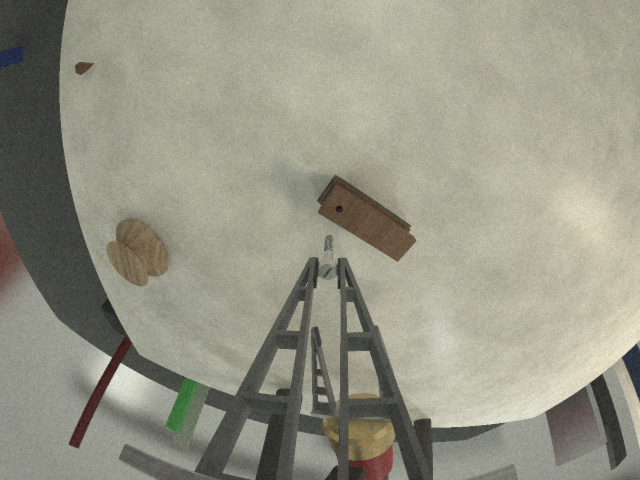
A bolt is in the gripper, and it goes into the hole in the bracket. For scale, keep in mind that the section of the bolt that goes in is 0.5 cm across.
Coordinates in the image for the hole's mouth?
[339, 209]
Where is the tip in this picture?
[329, 238]
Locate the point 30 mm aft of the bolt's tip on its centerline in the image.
[327, 268]
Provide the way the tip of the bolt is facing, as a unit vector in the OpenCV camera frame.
[0.06, -0.49, 0.87]
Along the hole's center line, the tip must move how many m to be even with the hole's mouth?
0.0508 m
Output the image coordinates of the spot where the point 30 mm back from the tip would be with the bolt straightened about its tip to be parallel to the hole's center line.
[327, 268]
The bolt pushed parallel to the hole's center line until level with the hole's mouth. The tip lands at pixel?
[331, 206]
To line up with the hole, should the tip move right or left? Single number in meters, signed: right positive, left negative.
+0.0063
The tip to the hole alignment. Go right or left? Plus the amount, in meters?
right, 0.0063 m
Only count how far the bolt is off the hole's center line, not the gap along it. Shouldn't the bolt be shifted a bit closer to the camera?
No
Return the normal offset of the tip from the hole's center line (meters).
0.0068 m
